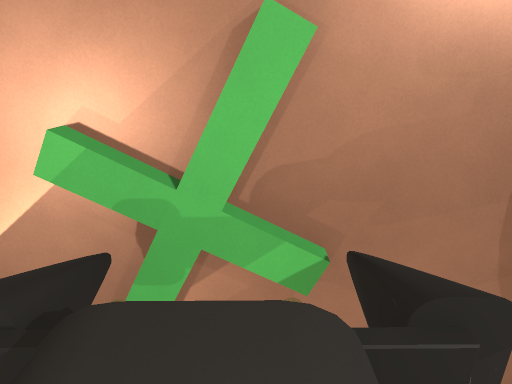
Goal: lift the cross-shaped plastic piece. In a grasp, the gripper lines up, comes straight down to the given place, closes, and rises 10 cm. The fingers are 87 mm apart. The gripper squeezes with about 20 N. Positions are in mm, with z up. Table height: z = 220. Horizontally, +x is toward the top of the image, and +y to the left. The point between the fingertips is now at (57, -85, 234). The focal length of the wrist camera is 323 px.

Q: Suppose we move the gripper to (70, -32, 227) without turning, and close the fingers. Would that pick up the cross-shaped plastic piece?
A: No.

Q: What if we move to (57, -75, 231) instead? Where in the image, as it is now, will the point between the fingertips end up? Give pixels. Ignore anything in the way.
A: (204, 253)

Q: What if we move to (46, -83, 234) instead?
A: (225, 280)

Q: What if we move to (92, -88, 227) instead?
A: (236, 160)
